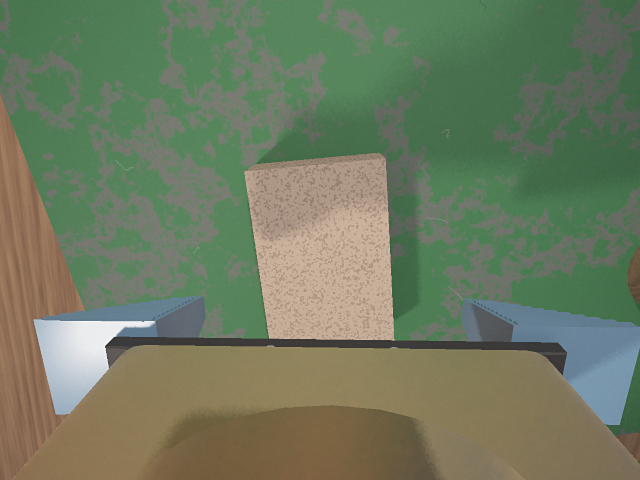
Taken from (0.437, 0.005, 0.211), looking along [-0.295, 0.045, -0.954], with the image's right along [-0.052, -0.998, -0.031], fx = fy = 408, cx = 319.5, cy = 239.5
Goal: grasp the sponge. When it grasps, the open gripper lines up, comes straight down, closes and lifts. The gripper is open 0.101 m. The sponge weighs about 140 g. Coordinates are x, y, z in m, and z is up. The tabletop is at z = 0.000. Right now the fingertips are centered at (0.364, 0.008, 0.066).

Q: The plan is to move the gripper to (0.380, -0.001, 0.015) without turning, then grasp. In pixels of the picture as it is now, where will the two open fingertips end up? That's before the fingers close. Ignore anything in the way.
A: (248, 230) and (451, 231)

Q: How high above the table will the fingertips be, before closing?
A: 0.015 m

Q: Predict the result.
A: It's held firmly, and lifts cleanly.

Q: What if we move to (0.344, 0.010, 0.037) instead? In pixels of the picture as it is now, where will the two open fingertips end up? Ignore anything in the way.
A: (224, 315) and (436, 317)

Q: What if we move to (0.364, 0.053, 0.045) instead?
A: (121, 288) and (346, 290)
